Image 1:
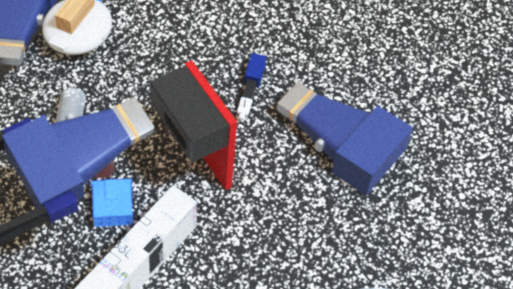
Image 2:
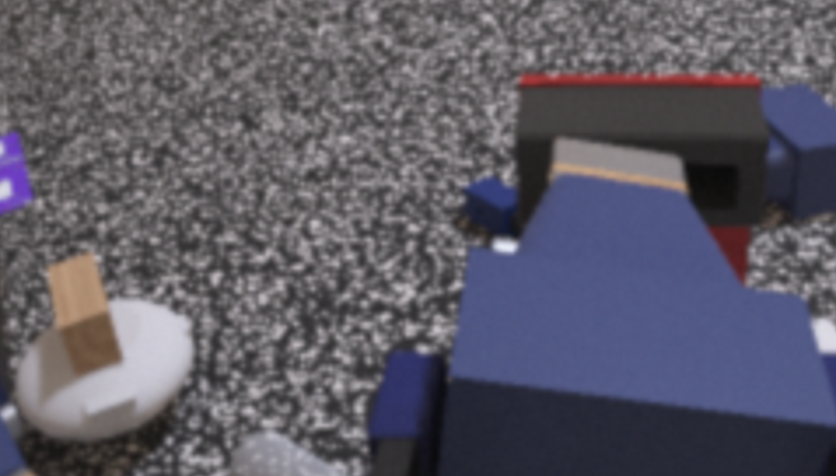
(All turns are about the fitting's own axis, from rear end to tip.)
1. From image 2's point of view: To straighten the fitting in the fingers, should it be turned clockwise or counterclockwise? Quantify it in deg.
Counterclockwise, 11 degrees
